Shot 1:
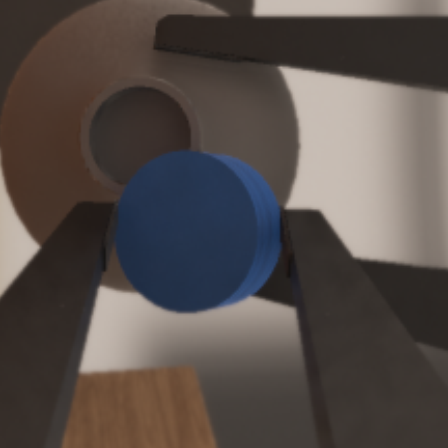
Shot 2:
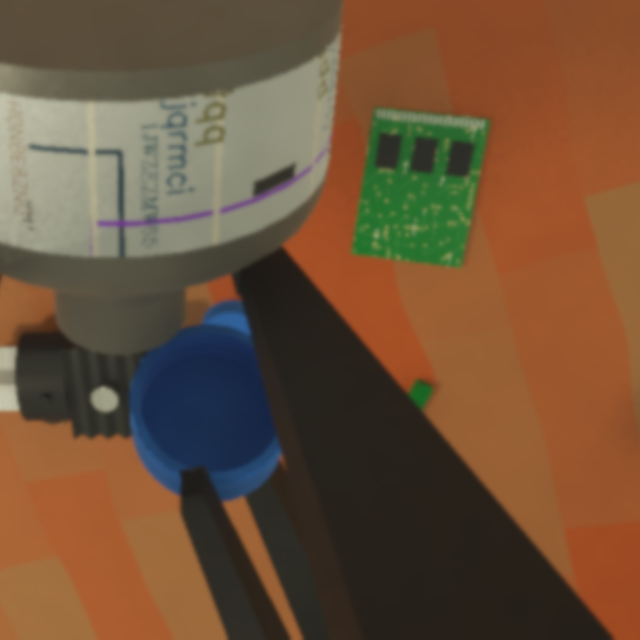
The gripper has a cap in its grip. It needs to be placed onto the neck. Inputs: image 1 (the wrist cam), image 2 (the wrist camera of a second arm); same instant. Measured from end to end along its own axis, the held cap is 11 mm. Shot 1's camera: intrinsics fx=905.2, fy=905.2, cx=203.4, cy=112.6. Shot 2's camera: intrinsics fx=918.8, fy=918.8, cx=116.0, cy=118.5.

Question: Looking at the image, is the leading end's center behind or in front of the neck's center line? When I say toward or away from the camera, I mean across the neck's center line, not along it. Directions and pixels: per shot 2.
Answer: in front
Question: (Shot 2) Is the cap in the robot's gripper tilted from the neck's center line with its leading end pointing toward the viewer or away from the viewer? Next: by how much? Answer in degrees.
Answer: toward, 26.3°
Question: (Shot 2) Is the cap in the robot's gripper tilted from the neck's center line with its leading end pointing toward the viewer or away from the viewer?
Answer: toward
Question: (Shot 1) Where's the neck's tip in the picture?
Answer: (140, 137)
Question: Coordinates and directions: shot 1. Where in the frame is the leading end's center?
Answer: (212, 229)
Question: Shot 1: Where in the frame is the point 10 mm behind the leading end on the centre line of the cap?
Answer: (187, 231)
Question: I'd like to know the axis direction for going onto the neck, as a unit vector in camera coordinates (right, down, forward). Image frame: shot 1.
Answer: [0.00, 0.06, 1.00]
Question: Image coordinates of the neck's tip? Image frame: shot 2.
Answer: (120, 313)
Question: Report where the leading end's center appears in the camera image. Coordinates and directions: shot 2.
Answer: (210, 398)
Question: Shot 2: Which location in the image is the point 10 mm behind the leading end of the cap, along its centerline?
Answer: (208, 419)
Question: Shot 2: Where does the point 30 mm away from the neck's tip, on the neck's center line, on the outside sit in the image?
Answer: (122, 436)
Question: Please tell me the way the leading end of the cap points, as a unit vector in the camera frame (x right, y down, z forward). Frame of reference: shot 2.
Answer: [-0.03, -0.61, -0.79]
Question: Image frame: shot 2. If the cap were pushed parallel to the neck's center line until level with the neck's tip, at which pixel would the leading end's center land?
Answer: (211, 370)
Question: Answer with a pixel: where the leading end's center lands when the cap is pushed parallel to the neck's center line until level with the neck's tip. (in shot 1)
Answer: (211, 227)
